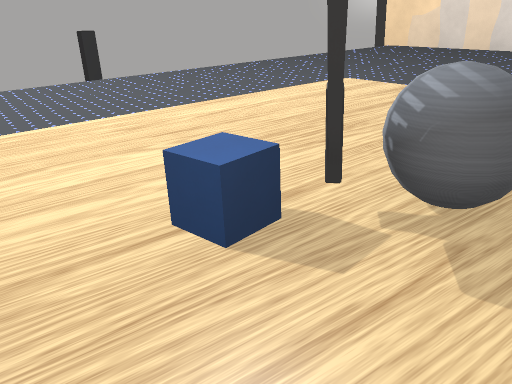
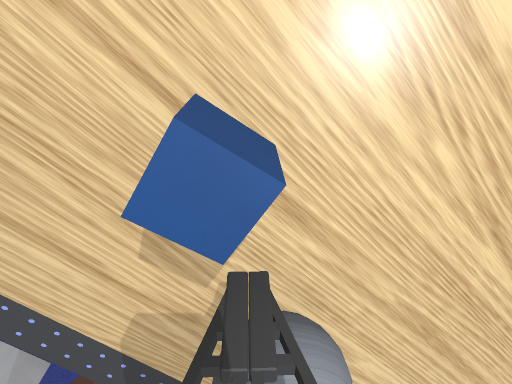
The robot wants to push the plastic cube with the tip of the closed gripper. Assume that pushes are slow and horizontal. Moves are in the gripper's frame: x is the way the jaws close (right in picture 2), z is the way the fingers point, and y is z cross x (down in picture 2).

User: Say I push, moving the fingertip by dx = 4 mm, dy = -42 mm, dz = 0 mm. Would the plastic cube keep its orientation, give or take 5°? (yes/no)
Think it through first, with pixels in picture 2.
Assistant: The push goes from [248, 277] to [258, 185].
In picture 2, it goes mostly up.
The center of mass is at [208, 175].
The push's line passes right of the center of mass.
Pushing up, right of the center of mass, turns it counterclockwise.
Answer: no
